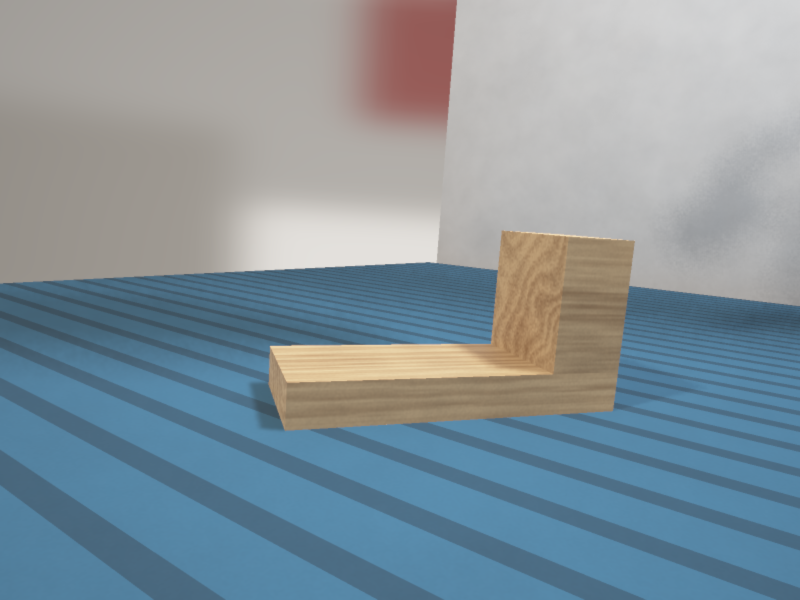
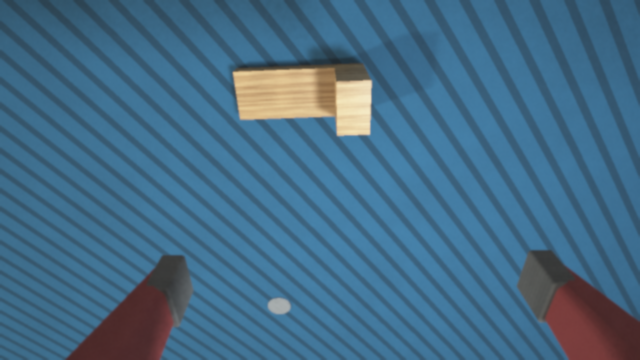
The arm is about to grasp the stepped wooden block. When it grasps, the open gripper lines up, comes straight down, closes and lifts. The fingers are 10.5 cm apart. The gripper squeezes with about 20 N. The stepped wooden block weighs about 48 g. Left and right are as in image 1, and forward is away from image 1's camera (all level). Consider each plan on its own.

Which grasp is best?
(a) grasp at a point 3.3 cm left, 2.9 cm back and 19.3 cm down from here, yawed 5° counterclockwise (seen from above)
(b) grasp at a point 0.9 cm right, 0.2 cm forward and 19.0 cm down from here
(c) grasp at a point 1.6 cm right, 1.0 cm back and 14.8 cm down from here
(b)
